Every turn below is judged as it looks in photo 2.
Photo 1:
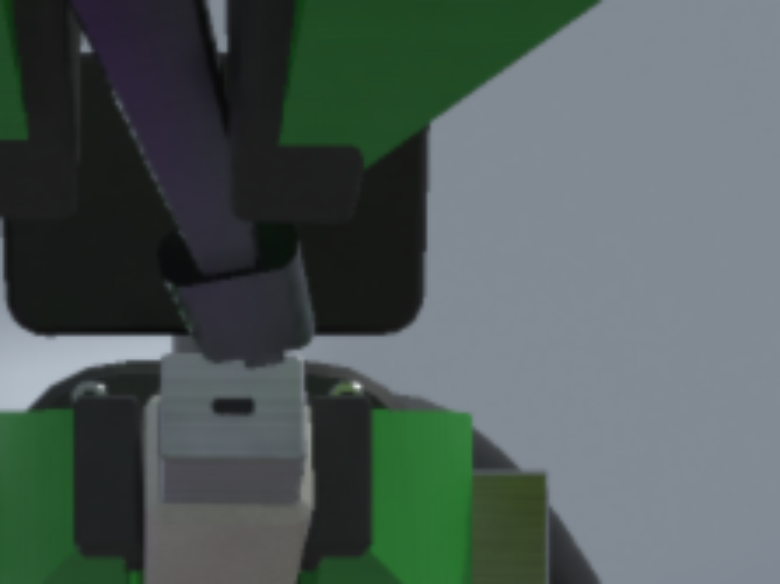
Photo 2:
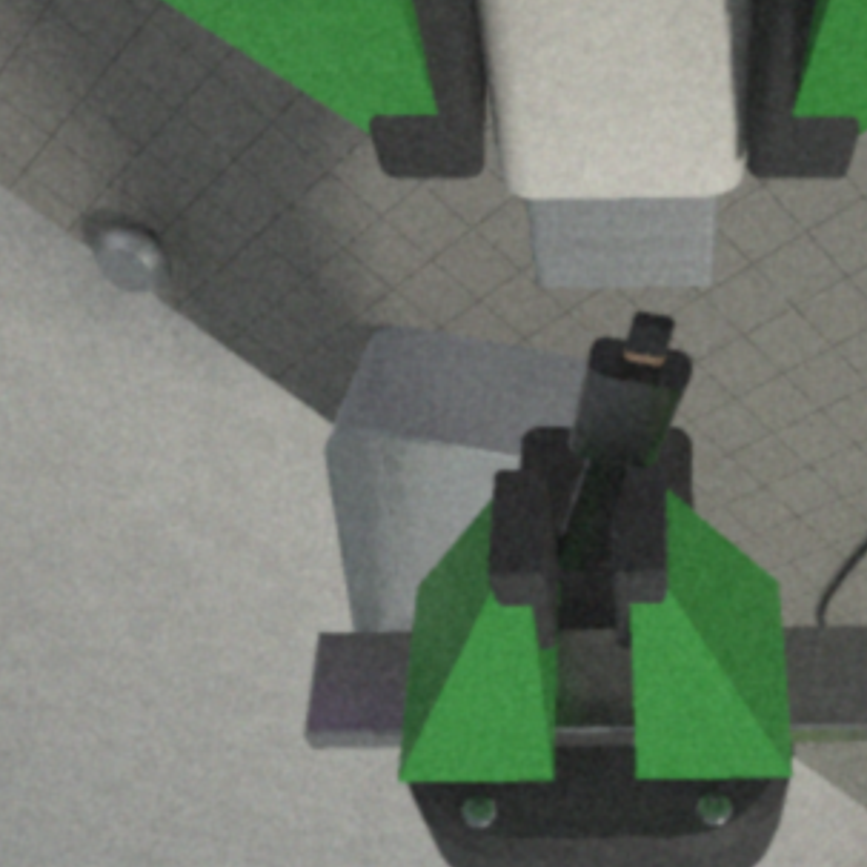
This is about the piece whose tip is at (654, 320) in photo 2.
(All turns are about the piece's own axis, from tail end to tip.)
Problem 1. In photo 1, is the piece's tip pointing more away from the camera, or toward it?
away
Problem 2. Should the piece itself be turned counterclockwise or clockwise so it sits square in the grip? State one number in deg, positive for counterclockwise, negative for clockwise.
+8
